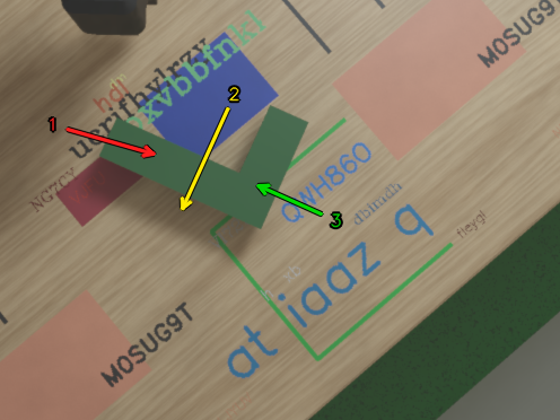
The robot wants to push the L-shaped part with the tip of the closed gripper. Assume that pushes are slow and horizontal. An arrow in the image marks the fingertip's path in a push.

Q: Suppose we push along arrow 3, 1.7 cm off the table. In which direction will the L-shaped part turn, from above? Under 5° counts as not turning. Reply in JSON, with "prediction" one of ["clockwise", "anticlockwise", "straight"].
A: {"prediction": "straight"}
